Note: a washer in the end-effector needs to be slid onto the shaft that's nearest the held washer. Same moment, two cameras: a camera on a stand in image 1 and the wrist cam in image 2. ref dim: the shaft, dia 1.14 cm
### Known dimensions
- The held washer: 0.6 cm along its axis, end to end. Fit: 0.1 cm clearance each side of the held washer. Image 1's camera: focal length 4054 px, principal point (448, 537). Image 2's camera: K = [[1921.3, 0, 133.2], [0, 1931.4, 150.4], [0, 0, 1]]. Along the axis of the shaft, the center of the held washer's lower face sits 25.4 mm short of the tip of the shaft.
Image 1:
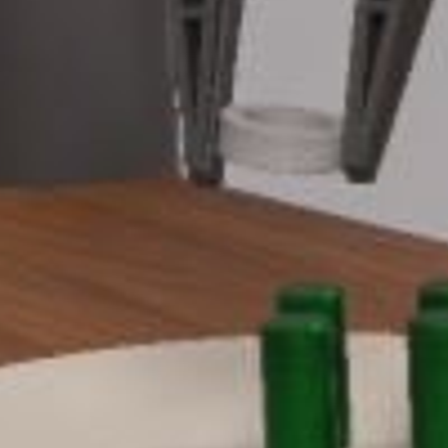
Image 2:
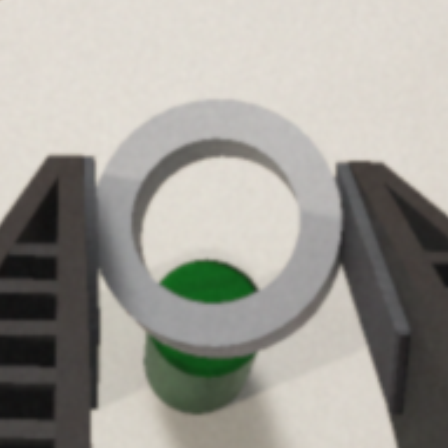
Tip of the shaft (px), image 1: (295, 320)
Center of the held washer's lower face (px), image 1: (282, 158)
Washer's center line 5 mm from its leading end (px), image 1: (286, 126)
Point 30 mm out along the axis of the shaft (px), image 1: (285, 125)
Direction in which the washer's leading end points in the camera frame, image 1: [-0.12, 0.95, 0.30]
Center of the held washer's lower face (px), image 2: (222, 236)
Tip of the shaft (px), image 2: (207, 316)
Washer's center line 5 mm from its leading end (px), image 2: (215, 222)
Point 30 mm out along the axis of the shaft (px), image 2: (225, 245)
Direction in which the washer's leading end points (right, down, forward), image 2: [0.15, 0.26, 0.95]
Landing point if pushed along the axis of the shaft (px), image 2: (208, 297)
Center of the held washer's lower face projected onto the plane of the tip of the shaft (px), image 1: (291, 323)

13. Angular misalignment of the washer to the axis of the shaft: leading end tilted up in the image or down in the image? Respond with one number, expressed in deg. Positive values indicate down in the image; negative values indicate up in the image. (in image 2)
-1

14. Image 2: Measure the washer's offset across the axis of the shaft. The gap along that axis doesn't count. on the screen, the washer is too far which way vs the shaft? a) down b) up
b

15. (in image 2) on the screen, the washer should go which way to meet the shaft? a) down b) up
a

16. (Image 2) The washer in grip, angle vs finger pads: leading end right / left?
Right

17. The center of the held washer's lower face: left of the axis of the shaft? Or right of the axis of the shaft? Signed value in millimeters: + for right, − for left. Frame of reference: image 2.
0

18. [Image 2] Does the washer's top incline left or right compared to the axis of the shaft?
Left

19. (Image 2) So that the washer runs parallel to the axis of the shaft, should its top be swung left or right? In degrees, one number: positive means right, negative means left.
9
